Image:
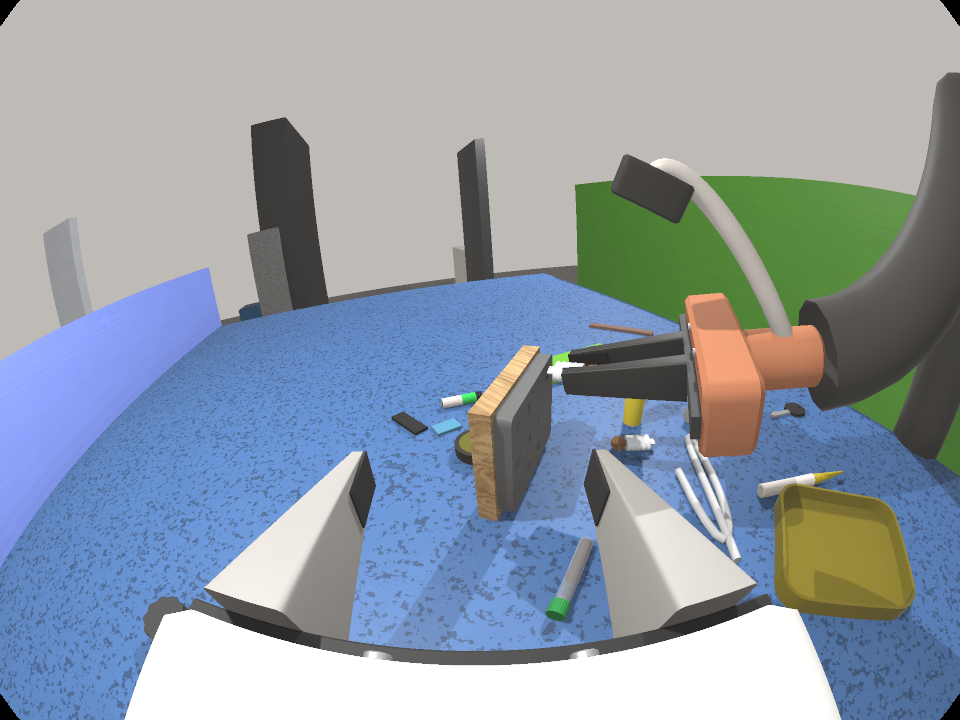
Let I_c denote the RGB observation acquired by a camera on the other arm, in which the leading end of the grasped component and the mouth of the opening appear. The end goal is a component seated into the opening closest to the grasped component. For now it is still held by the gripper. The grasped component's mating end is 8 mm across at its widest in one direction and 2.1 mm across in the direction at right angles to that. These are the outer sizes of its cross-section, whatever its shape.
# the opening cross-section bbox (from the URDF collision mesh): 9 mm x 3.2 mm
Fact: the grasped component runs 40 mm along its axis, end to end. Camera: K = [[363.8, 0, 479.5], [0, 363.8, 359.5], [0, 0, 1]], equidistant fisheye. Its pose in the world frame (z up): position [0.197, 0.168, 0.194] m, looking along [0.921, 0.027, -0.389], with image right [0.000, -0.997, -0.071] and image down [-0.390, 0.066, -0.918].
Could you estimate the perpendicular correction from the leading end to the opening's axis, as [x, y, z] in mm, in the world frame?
[3.2, -1.4, -7.9]
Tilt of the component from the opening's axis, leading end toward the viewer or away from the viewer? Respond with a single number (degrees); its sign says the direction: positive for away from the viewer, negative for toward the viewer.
7
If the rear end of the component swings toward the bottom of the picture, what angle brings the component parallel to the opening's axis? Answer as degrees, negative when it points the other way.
1
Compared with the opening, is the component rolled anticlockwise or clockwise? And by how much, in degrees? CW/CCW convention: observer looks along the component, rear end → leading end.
Unclear from this view: probably between 12° clockwise and 32° anticlockwise. A closer look or another angle would help.
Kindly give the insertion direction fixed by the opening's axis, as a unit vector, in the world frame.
[0.39, 0.92, 0.00]
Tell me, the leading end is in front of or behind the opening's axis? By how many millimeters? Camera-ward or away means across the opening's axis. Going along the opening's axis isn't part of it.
Unclear from this view: probably between 11.0 mm in front and 5.0 mm behind. A closer look or another angle would help.
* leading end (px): (548, 370)
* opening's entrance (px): (546, 377)
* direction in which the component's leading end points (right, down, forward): [-0.86, -0.06, 0.50]
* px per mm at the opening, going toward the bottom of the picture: 1.3
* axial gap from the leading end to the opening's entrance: 2.0 mm
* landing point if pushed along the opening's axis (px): (545, 370)
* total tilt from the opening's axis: 7°
